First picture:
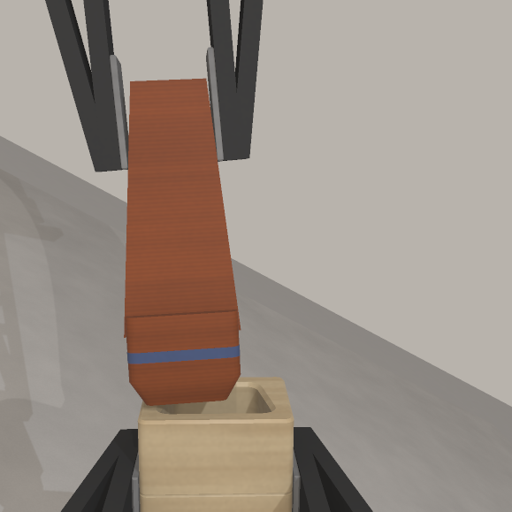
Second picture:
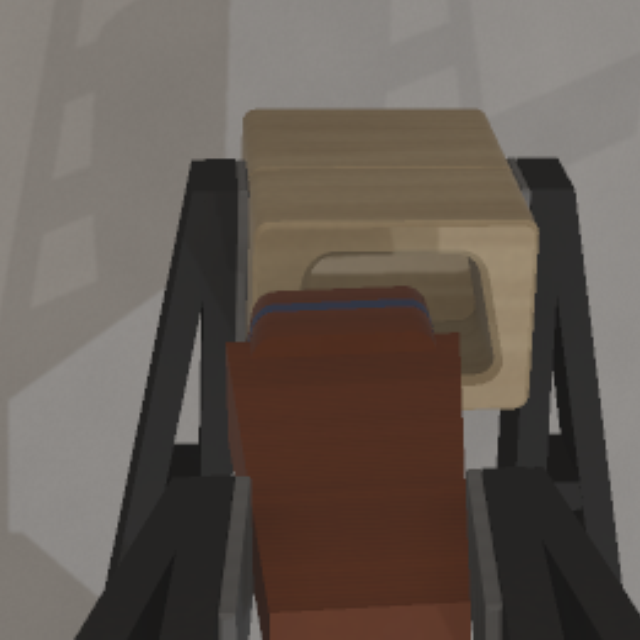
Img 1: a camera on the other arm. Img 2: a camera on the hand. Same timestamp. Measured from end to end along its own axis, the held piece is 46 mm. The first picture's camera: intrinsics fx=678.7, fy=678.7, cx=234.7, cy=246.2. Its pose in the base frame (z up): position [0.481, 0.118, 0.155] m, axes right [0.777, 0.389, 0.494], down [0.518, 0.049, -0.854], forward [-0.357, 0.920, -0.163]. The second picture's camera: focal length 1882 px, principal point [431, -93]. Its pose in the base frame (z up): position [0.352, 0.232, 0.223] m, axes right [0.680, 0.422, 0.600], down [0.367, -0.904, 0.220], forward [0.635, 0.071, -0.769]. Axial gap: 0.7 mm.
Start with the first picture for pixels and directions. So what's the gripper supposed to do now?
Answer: Tilt the held piece's back end 2.7° right and 5.9° to the near side, pivoting on its leading end. Roll it 2.7° clockwise, as seen from its back end. Move the held piece 4.4 mm right and 0.8 mm to the far side. Then push it straight in.
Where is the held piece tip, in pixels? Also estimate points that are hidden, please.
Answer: [186, 395]
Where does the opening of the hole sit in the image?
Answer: [216, 397]
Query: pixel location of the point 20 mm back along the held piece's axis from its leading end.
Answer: [179, 261]
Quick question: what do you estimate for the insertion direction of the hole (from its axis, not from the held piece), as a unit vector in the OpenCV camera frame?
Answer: [0.00, 0.98, 0.20]
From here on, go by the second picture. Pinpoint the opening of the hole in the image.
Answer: [394, 319]
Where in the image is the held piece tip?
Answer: [338, 335]
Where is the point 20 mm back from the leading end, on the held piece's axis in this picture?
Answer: [349, 444]
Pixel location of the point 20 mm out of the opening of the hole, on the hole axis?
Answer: [428, 454]
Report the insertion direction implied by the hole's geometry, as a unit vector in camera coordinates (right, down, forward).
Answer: [-0.13, -0.24, 0.96]
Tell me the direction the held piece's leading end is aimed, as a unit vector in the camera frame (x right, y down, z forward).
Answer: [-0.09, -0.14, 0.99]
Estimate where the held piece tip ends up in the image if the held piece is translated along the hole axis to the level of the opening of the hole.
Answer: [338, 330]
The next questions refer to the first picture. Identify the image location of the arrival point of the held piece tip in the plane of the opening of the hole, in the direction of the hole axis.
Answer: [186, 399]
